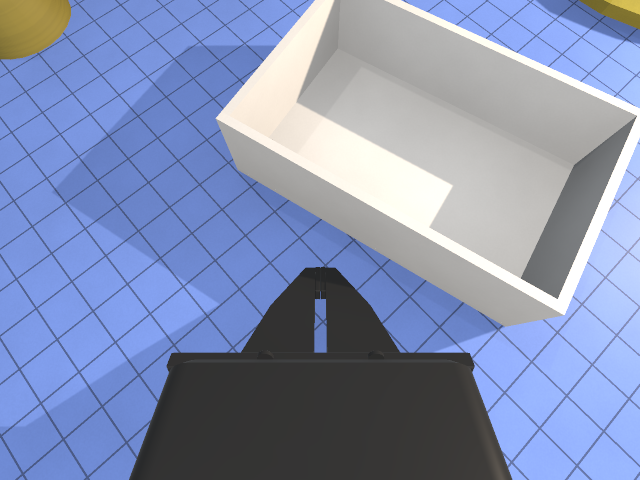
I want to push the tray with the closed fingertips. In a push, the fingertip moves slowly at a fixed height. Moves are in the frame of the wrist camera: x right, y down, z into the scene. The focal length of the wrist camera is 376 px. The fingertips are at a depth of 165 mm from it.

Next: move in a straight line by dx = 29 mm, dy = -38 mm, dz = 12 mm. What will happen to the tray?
It slides along with almost no turn.

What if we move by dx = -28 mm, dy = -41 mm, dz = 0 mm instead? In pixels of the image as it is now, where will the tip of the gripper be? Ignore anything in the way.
(256, 177)

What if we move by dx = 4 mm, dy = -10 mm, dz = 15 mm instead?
(329, 247)

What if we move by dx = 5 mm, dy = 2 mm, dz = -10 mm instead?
(332, 278)
